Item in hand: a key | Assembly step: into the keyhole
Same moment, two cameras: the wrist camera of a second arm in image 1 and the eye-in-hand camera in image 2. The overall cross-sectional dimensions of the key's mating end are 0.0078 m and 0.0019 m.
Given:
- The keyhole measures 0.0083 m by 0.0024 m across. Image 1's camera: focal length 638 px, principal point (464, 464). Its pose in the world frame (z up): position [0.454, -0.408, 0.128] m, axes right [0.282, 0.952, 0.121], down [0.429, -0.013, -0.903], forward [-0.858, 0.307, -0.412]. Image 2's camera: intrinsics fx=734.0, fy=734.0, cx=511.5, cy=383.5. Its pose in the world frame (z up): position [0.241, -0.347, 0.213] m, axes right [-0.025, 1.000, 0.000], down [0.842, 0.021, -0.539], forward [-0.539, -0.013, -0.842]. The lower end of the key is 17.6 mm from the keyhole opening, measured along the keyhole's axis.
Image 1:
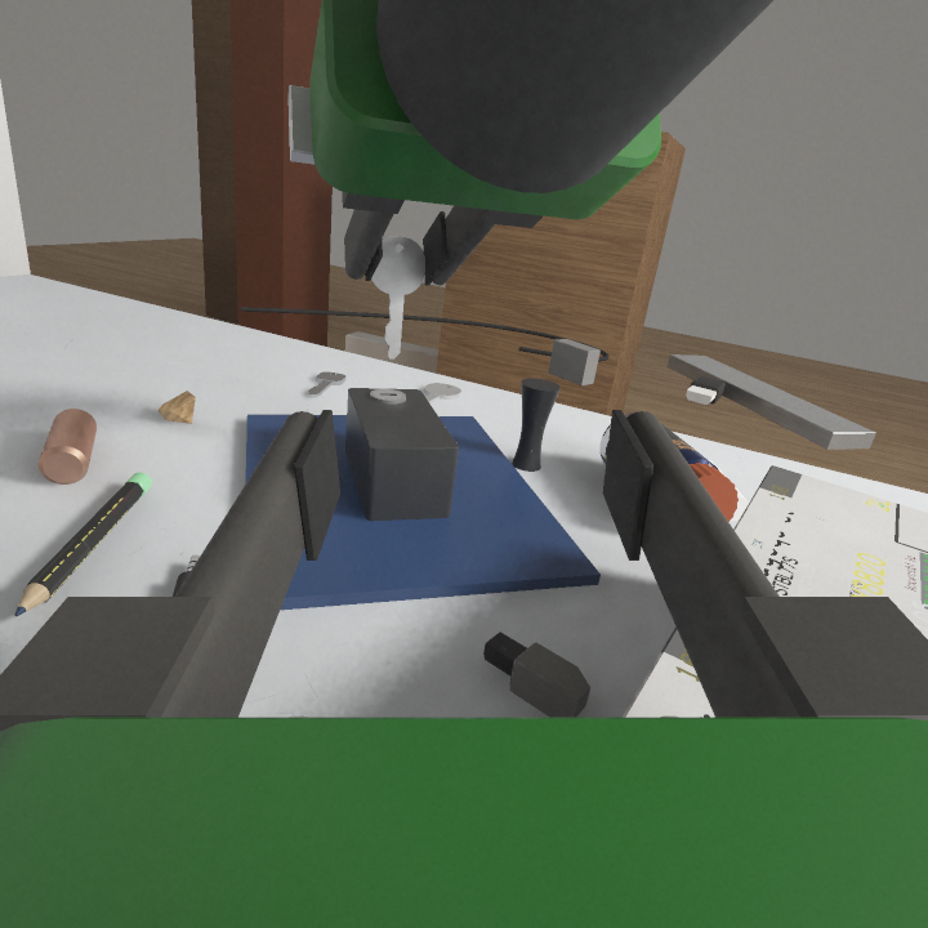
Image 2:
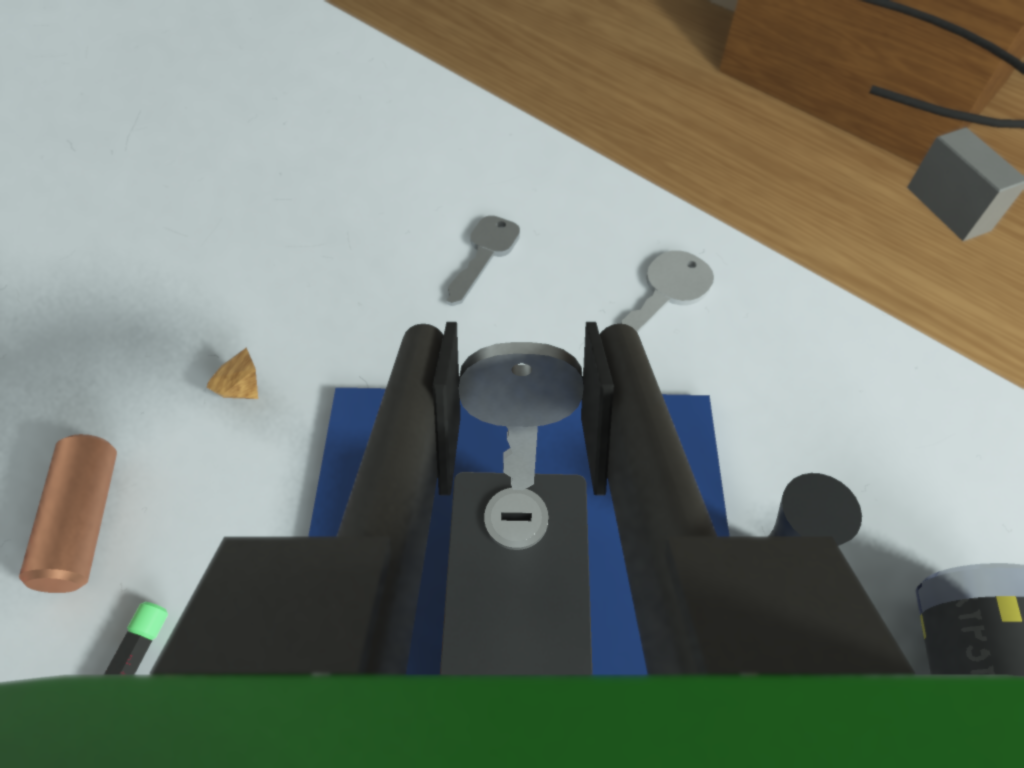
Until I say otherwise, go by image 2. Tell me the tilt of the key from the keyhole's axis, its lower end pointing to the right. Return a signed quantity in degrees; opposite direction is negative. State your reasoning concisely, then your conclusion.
Lower end at (517, 486)
50 mm back along its center line: (521, 363)
If it were straight, that would be at (519, 378)
The difference has a component of 2.1 px to the right
At about 5.14 px/mm, that's 2.1 / 5.14 = 0.4 mm
Its top leans asin(0.4 / 50) = 0° that way
Answer: 0
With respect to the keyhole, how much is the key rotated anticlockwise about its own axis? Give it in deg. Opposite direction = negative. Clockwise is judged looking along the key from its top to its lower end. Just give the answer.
+1
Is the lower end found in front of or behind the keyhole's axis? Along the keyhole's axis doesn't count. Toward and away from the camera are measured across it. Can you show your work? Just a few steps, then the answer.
Image 2: lower end at (517, 486), keyhole at (516, 516)
Image 1: lower end at (391, 358), keyhole at (388, 394)
Let g be the gap along the axis, d the offset away from image 2's camera, and s the offset to the right in image 2
s ≈ 0.2 mm
In image 2 it looks 7.4 mm out along the axis: 0.38 g + 0.92 d = 7.4
In image 1 it looks 16.9 mm out along the axis: 0.95 g + 0.32 d + 0.07 s = 16.9
Solving: g = 17.5 mm, d = 0.8 mm
Answer: behind
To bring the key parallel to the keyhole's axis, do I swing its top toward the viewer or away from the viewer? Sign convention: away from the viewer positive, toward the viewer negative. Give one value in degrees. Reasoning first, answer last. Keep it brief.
Lower end at (517, 486)
50 mm back along its center line: (521, 363)
If it were straight, that would be at (519, 378)
The difference has a component of 14.8 px away from the viewer
At about 4.28 px/mm, that's 14.8 / 4.28 = 3.5 mm
Its top leans asin(3.5 / 50) = 4° that way, so its lower end points toward the viewer
Answer: -4
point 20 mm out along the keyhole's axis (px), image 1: (391, 354)
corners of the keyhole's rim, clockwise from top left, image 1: (379, 393), (396, 393), (397, 395), (380, 395)
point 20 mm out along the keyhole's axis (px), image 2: (516, 485)
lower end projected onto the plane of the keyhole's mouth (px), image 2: (517, 514)
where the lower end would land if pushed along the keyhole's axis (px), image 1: (388, 394)
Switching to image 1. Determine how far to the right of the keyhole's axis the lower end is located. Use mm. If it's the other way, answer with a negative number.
+0.1
